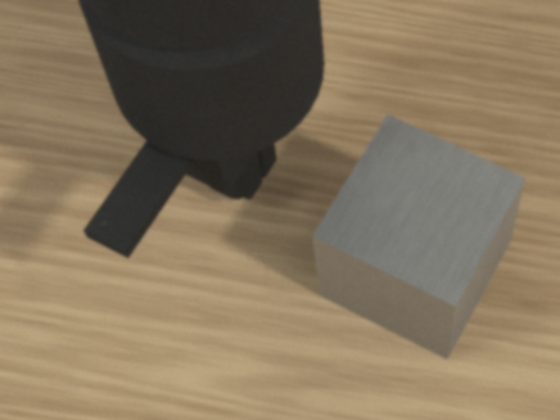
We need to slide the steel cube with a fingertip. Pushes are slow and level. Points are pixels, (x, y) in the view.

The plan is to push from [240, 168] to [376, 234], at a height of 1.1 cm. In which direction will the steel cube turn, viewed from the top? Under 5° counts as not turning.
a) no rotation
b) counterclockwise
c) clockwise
a
